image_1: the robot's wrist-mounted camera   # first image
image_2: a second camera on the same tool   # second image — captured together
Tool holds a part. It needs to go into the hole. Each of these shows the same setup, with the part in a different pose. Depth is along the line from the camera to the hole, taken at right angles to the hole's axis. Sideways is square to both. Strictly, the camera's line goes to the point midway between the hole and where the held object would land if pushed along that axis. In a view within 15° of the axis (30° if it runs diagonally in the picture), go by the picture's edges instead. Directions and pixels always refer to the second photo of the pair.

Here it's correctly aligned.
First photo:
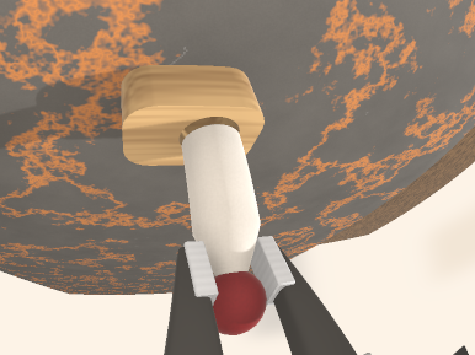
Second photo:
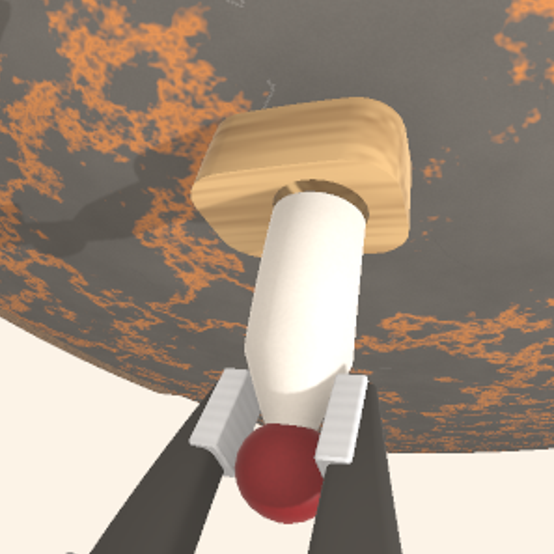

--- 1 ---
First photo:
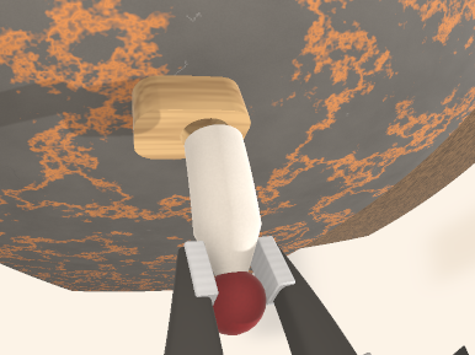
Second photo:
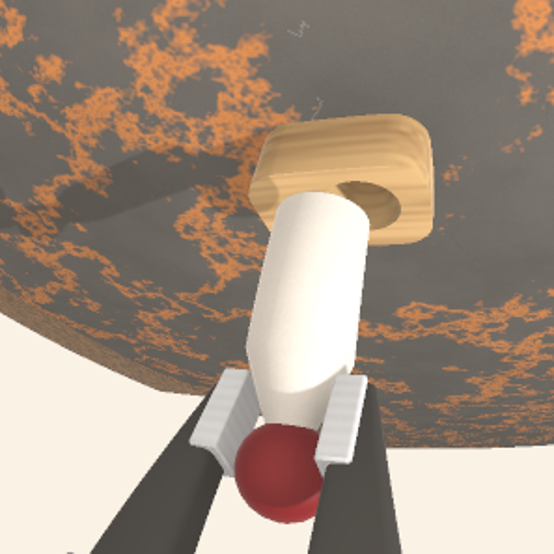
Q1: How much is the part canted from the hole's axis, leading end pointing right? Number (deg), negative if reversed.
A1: +1
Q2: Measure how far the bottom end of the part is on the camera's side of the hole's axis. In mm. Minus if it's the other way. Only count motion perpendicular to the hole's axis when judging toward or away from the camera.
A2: +15.6

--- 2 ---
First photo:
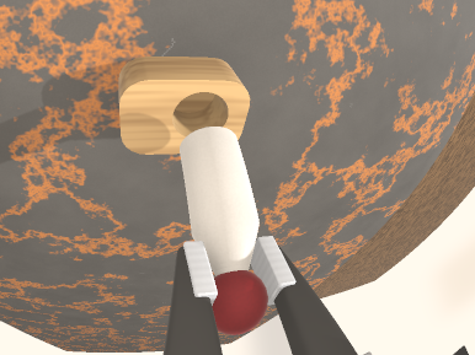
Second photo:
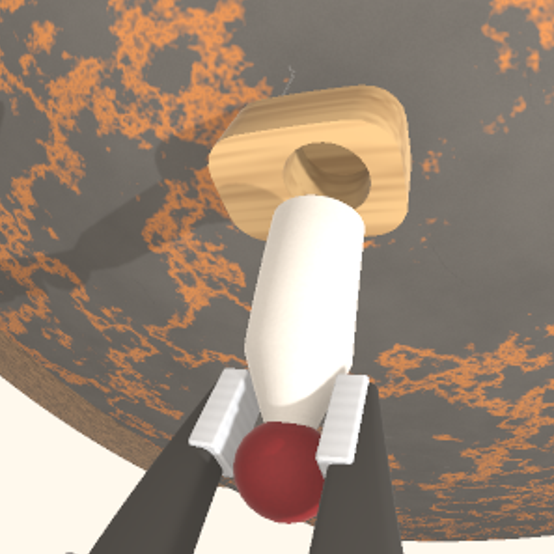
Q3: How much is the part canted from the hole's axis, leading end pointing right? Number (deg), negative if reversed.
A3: -5
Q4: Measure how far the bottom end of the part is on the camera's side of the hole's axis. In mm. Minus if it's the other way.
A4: -2.6
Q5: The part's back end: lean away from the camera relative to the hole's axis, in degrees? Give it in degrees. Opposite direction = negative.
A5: +9

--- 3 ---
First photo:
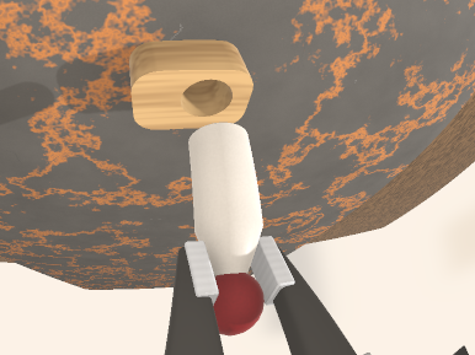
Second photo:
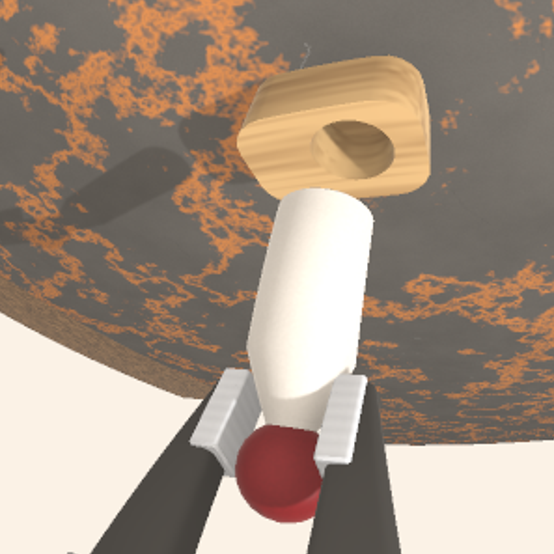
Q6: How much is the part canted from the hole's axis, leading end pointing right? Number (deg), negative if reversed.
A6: +2
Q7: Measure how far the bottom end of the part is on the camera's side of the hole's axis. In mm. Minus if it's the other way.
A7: +4.7
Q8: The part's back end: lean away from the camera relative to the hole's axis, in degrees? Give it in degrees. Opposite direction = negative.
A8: +4

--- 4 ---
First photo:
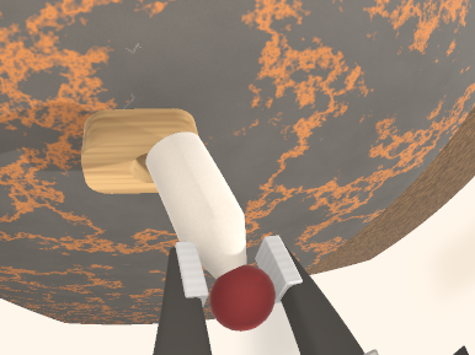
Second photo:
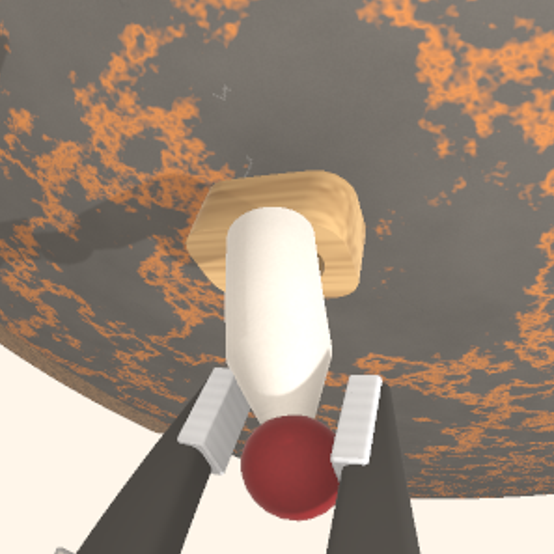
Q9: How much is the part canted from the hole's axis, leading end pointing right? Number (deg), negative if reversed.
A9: -15
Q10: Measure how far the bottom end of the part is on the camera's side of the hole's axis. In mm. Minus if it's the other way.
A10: +20.2
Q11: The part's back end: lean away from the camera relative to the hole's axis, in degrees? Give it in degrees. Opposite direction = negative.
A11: -8

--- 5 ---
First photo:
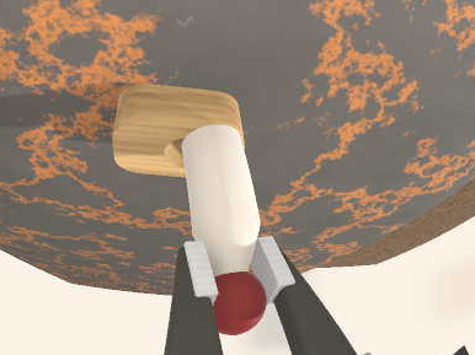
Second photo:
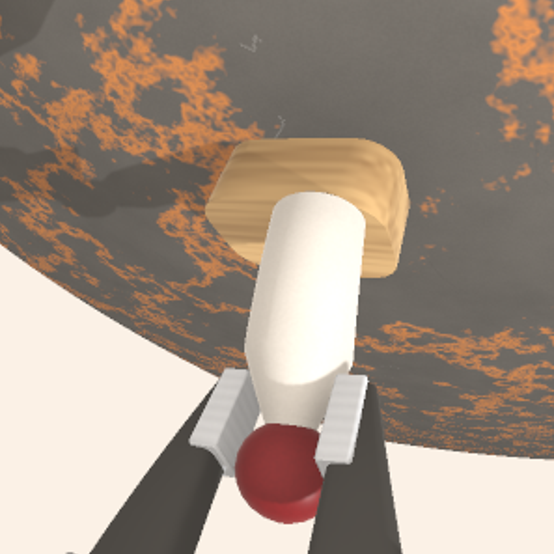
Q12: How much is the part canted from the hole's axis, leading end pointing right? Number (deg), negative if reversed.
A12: -7
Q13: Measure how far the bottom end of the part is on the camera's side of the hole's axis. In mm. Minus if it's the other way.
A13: +13.4
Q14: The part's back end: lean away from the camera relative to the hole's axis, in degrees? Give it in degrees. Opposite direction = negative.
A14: -4
